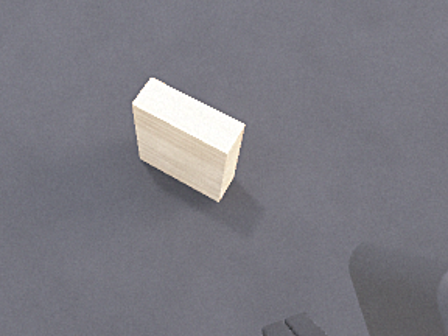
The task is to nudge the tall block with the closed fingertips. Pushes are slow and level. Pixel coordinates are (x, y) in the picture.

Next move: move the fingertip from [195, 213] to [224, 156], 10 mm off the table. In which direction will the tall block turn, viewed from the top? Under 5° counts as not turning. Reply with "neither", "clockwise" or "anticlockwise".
anticlockwise
